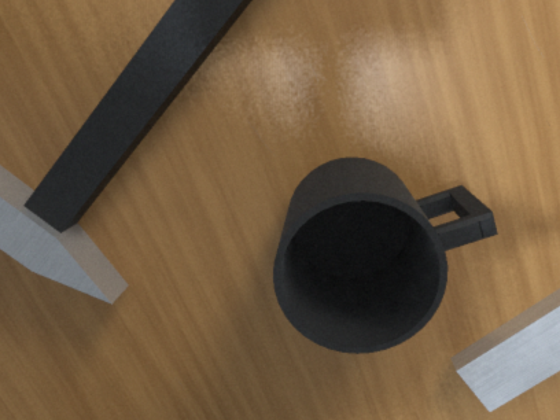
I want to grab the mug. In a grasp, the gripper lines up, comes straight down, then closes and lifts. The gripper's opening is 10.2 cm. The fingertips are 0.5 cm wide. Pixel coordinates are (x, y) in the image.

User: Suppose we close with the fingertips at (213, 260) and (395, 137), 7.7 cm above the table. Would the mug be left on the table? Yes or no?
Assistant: Yes
